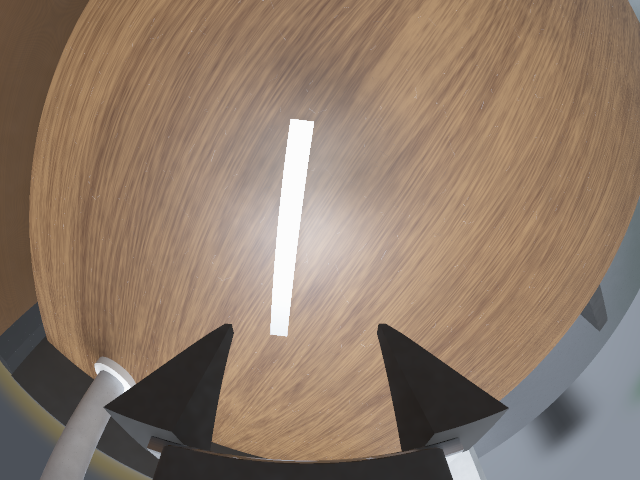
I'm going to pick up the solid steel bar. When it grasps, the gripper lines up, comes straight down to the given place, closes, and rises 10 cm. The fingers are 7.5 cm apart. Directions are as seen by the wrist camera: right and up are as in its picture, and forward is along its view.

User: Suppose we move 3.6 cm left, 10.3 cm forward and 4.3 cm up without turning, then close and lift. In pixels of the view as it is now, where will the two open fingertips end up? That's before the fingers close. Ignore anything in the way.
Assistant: (232, 243) and (313, 243)

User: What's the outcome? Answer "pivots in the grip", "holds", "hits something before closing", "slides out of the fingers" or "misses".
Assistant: holds

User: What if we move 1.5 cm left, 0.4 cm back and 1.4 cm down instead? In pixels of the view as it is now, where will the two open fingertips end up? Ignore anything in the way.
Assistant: (207, 352) and (349, 357)

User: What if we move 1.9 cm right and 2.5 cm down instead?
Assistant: (271, 373) and (407, 366)

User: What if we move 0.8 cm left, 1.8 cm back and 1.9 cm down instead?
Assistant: (210, 374) and (367, 378)

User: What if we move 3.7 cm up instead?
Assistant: (229, 258) and (380, 257)

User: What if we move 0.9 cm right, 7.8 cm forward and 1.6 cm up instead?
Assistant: (275, 276) and (368, 276)

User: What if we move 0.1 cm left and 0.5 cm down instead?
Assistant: (231, 337) and (374, 337)

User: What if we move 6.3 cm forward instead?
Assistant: (260, 300) and (359, 300)
